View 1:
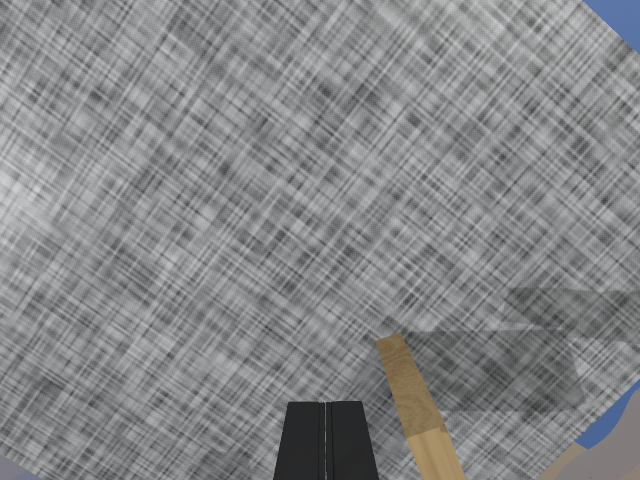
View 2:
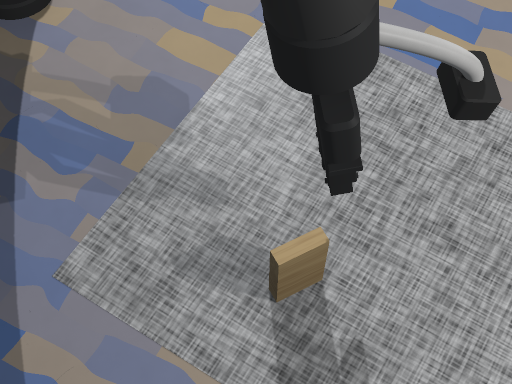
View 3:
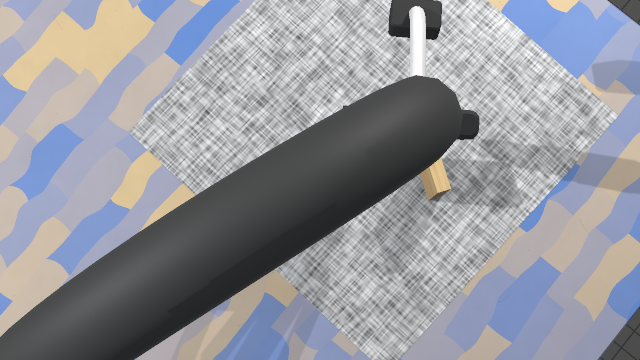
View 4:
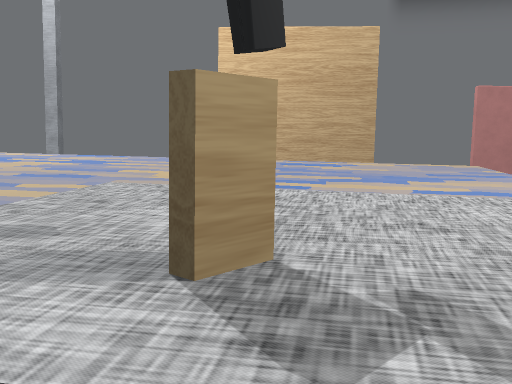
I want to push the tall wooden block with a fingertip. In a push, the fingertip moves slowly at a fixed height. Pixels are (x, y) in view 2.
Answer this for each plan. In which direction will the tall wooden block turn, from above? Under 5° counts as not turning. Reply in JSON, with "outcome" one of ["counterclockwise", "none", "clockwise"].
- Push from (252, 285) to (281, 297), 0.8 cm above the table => {"outcome": "counterclockwise"}
